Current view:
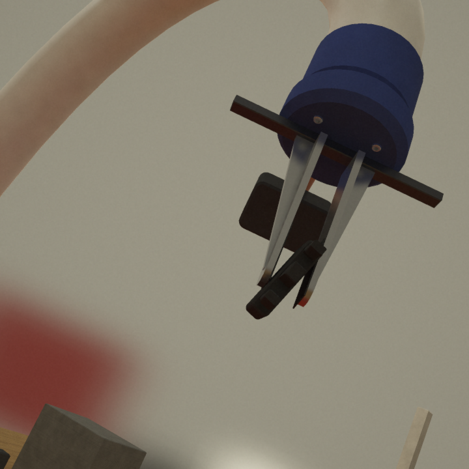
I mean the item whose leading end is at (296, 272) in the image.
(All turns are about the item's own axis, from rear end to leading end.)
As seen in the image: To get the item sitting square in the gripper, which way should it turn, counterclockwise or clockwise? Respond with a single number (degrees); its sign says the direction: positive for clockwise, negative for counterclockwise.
-18.0
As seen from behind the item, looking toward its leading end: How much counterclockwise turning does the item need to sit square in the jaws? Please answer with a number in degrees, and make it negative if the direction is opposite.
-18.0
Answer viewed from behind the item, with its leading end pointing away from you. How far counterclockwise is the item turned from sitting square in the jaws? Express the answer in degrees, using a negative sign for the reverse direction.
18.0
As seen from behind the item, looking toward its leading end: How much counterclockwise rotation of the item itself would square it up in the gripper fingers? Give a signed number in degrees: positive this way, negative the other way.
-18.0
